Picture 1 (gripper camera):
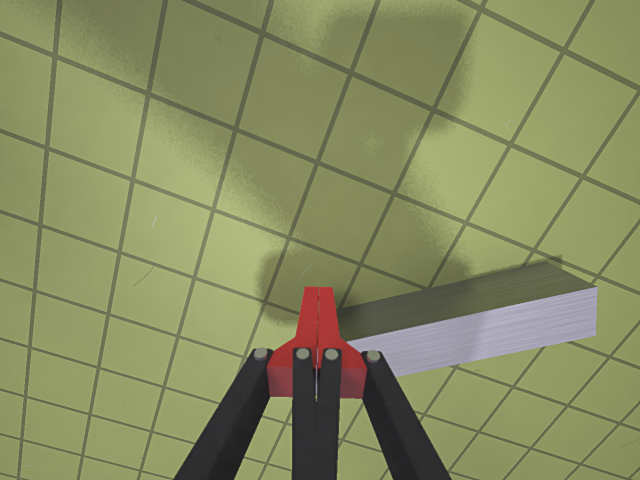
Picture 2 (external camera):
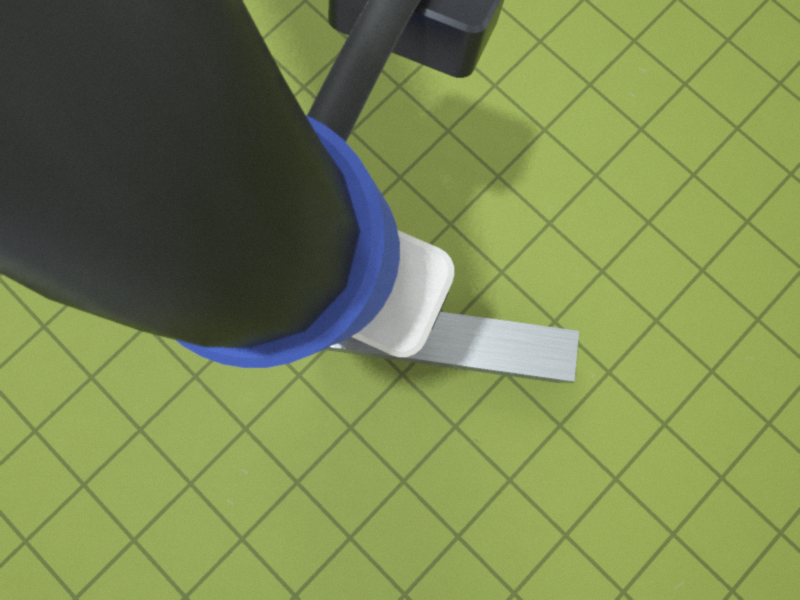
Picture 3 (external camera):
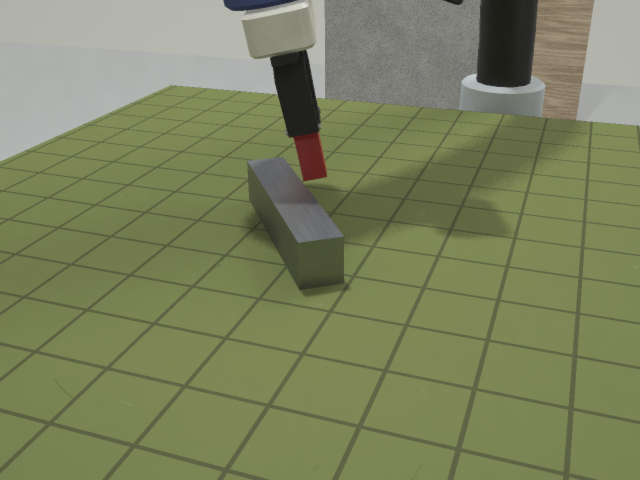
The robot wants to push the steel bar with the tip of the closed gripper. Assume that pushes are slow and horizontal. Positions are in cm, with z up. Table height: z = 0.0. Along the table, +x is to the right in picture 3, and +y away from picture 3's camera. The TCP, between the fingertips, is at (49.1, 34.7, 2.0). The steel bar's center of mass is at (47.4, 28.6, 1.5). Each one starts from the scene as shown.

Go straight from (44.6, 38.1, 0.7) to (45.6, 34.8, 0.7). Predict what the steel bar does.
It slides along with almost no turn.

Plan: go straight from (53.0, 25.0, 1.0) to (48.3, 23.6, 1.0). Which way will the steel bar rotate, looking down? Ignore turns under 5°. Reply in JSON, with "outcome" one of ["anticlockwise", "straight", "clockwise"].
{"outcome": "clockwise"}

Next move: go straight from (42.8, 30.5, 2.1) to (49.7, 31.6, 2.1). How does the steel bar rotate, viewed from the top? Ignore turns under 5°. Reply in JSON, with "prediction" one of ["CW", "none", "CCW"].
{"prediction": "CW"}

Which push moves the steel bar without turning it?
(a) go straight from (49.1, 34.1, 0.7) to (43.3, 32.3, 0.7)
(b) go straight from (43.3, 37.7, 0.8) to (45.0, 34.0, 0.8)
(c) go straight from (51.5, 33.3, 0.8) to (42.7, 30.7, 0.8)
(b)

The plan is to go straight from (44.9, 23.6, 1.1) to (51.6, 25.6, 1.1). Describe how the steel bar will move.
It slides, and turns counterclockwise by about 35° (seen from above).

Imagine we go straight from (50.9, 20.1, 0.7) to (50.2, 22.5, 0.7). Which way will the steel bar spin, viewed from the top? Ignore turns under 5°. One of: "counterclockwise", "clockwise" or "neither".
neither

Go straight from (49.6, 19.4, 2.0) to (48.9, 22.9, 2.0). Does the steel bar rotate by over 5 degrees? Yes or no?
No
